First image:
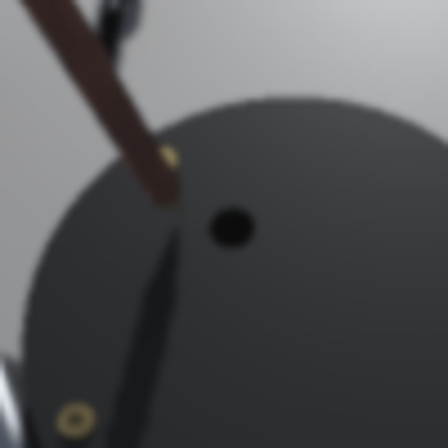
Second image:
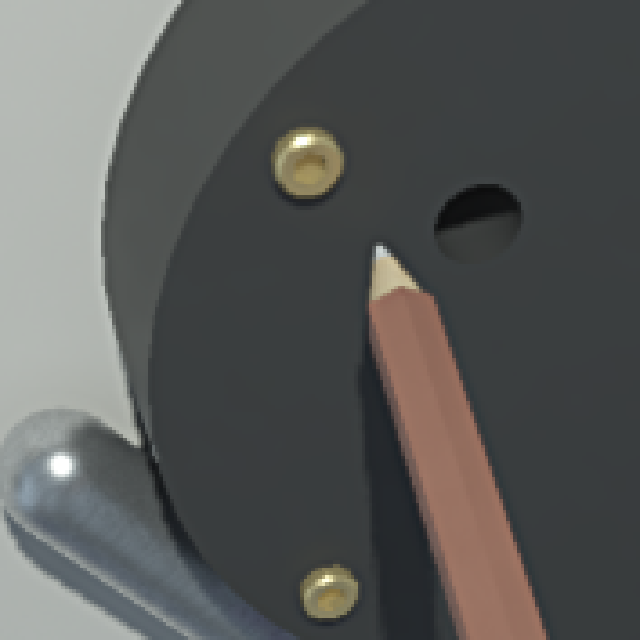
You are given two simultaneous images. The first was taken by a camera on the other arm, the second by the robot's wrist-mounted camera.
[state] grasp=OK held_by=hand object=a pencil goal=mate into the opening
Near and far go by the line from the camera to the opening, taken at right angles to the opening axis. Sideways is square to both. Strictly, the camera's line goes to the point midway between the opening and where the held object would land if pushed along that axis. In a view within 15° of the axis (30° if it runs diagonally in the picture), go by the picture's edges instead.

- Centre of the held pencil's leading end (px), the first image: (178, 214)
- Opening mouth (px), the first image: (232, 228)
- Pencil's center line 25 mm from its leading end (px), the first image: (142, 155)
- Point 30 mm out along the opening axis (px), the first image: (211, 150)
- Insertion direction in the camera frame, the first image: [-0.01, 0.33, 0.94]
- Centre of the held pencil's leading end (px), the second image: (379, 248)
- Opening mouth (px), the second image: (478, 224)
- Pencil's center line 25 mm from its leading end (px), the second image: (430, 409)
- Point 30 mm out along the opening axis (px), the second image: (574, 394)
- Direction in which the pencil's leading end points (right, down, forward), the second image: [-0.23, -0.74, 0.63]
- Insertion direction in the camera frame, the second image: [-0.32, -0.68, 0.67]
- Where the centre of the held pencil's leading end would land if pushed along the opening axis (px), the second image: (375, 241)
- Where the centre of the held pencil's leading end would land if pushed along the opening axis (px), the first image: (179, 217)
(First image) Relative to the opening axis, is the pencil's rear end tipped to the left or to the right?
Left
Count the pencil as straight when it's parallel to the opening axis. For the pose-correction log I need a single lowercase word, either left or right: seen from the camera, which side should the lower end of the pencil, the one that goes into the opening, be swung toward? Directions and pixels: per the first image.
left
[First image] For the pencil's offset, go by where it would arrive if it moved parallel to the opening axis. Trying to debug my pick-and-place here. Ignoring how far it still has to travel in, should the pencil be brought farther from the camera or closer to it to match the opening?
Closer
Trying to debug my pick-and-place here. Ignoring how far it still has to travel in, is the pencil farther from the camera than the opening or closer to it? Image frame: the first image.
Farther
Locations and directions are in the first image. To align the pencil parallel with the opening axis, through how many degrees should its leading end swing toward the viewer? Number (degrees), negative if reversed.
+1
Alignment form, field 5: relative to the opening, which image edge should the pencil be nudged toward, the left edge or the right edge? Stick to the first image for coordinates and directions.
Right edge
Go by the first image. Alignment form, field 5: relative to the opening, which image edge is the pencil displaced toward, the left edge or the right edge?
Left edge
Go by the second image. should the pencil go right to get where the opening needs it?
yes
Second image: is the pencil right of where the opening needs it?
no
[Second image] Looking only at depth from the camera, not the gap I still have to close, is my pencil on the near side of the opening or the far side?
It's on the near side.
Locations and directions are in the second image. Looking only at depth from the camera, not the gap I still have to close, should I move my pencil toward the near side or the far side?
Toward the far side.
